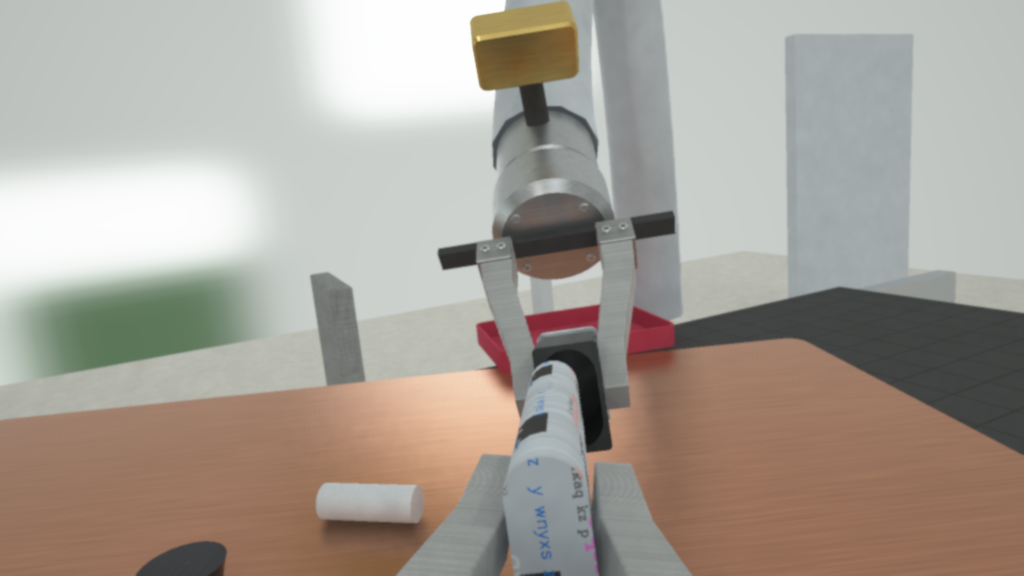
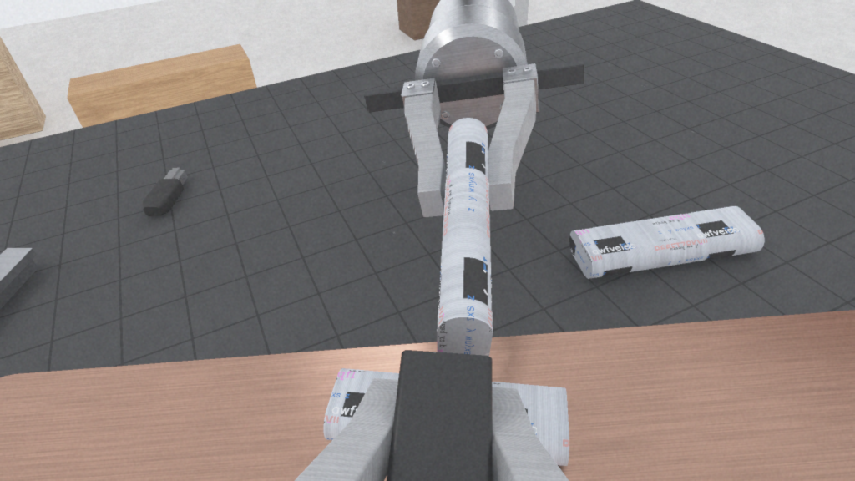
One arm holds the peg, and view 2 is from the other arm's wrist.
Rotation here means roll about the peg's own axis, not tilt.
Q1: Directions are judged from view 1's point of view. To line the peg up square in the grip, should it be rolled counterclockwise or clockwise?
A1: clockwise
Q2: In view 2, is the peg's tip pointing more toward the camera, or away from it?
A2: toward
